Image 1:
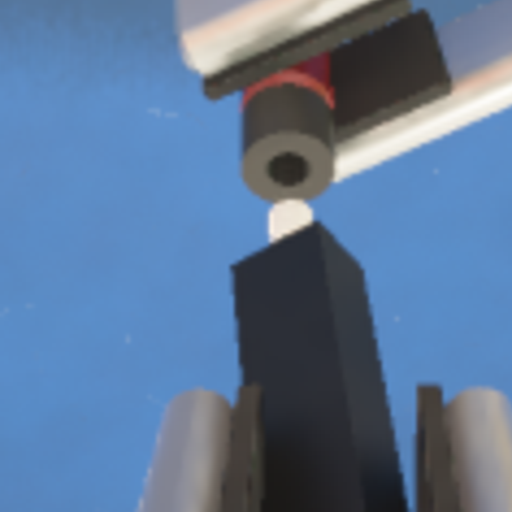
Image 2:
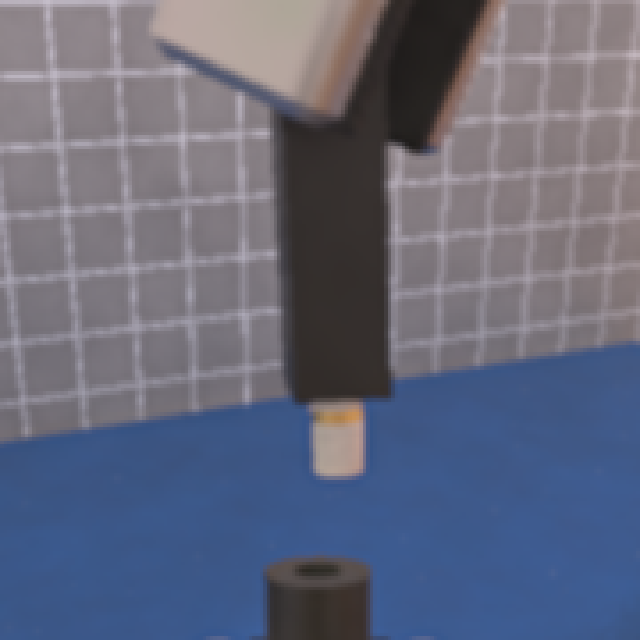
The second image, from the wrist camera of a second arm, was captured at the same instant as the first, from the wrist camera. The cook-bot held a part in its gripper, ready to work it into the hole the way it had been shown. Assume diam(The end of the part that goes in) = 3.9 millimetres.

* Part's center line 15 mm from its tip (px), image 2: (331, 281)
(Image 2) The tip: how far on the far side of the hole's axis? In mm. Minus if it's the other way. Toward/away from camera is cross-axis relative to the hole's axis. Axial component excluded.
-0.9
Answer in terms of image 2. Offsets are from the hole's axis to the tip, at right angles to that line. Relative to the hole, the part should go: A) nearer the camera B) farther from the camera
B
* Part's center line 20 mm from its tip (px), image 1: (314, 386)
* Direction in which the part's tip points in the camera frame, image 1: [-0.14, -0.67, 0.73]
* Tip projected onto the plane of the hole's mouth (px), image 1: (288, 153)
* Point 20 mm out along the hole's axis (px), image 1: (292, 324)
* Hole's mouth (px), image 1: (288, 169)
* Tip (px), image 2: (339, 470)
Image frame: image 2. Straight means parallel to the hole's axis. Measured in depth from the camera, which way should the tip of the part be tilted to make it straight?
Toward the camera
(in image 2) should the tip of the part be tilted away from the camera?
no
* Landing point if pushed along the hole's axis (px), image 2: (339, 573)
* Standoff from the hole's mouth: 8.7 mm
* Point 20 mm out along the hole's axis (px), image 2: (314, 326)
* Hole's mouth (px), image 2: (317, 570)
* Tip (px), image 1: (290, 215)
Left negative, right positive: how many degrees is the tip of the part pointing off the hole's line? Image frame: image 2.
2°
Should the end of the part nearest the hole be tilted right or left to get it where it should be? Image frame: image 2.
left
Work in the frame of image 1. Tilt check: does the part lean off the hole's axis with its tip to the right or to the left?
Left
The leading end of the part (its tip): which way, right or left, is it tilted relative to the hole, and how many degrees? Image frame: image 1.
Left, 4°
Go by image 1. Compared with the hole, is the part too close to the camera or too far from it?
Too close
